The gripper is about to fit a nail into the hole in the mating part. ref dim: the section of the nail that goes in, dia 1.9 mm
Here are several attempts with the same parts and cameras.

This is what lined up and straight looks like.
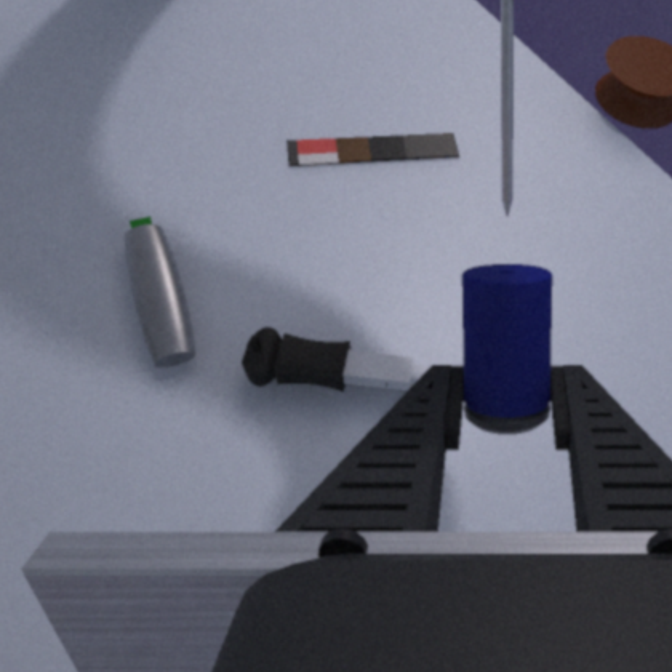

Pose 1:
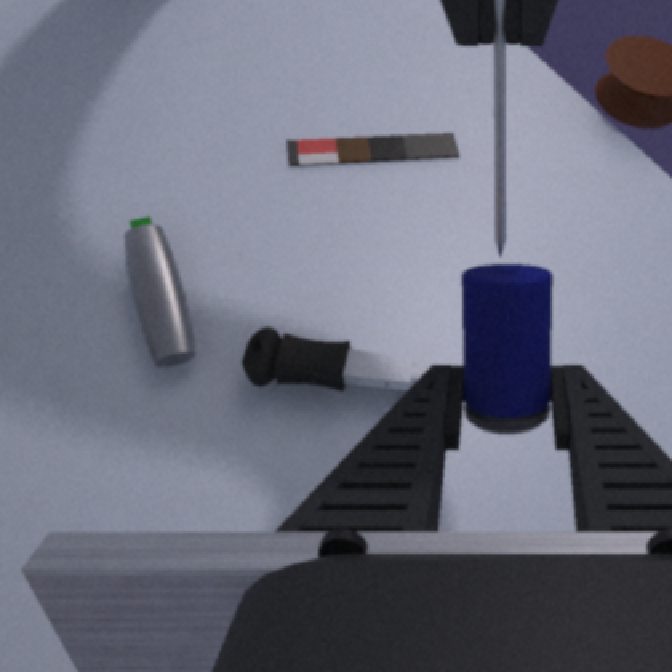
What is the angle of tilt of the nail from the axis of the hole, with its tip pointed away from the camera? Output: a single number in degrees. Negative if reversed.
0
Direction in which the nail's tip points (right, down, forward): [0.00, 0.96, 0.27]

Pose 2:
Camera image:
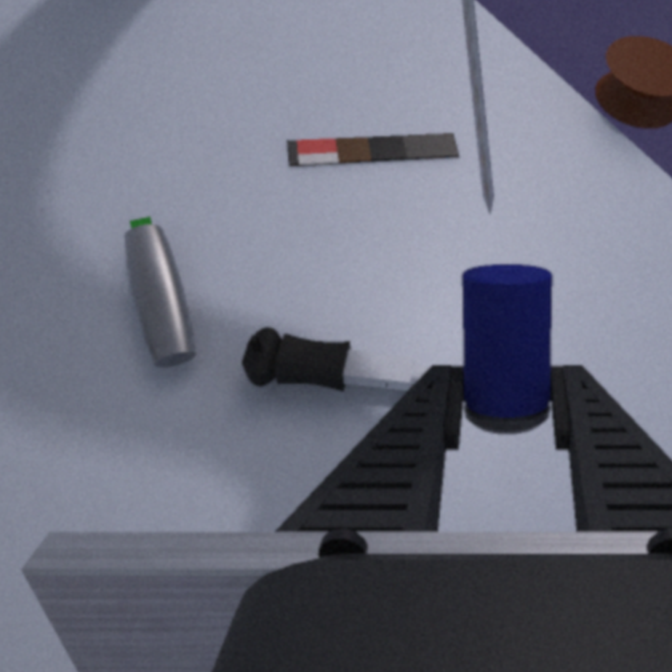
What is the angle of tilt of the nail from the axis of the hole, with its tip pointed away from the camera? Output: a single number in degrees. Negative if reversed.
1
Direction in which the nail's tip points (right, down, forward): [0.10, 0.95, 0.29]

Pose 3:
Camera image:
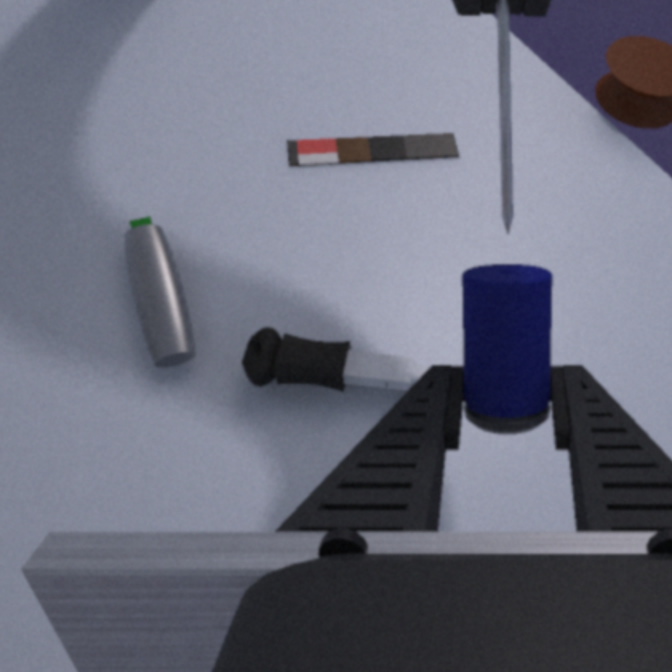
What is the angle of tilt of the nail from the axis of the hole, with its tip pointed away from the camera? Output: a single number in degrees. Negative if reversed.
-2
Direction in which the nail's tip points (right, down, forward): [0.02, 0.97, 0.23]

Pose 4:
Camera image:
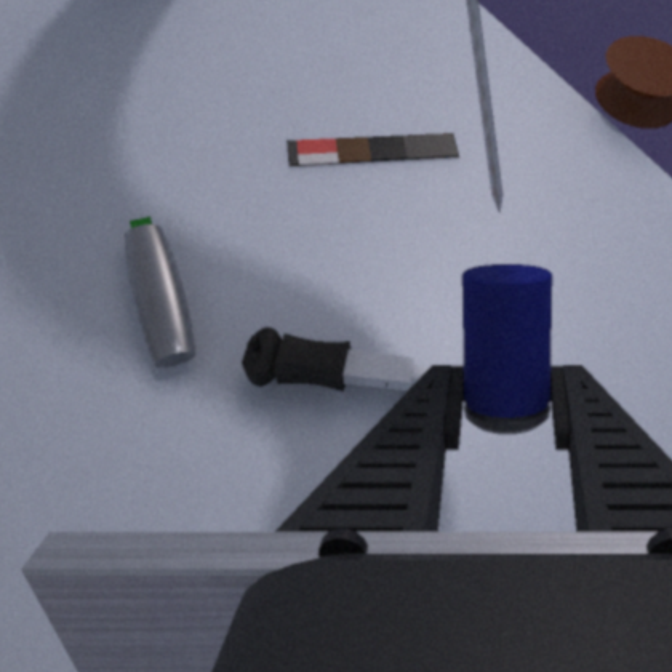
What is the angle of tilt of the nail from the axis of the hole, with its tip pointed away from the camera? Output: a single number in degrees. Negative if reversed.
0
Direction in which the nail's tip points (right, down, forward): [0.13, 0.95, 0.27]

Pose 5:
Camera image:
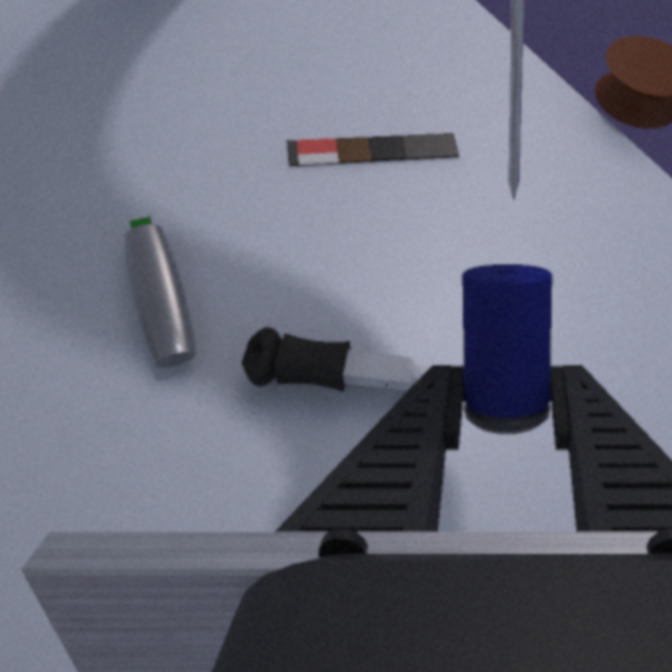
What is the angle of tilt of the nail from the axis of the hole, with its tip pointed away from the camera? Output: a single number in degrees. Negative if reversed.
3
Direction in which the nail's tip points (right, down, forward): [-0.02, 0.95, 0.32]

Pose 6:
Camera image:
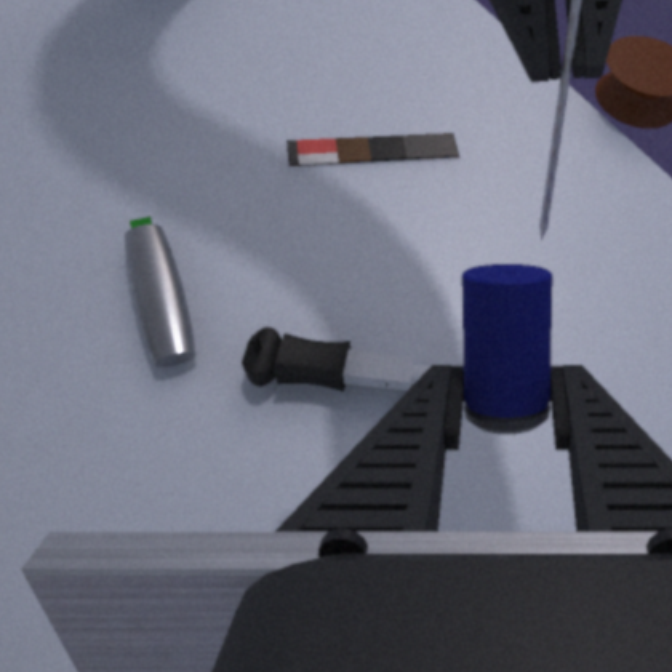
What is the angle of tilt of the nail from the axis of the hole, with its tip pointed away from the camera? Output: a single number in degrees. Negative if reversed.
9
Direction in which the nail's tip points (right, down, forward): [-0.12, 0.90, 0.42]

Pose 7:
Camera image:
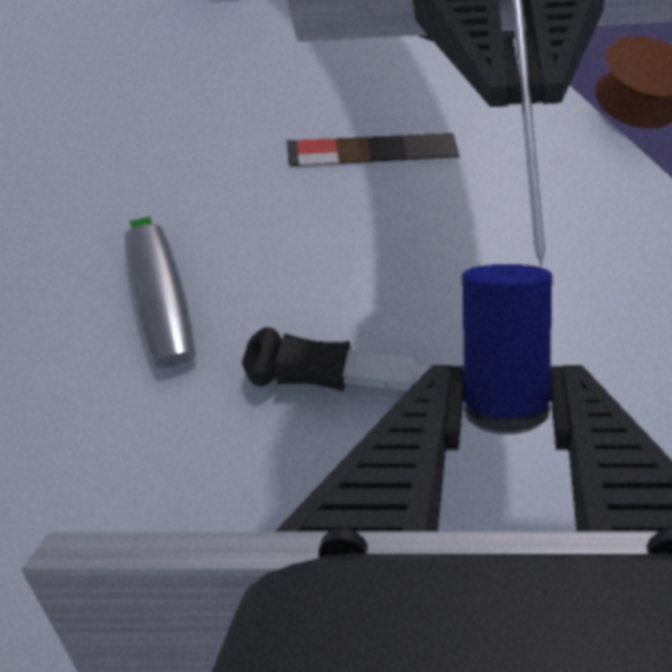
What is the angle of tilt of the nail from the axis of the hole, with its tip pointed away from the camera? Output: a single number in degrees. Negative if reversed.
-34
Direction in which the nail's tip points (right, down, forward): [0.07, 0.95, -0.31]
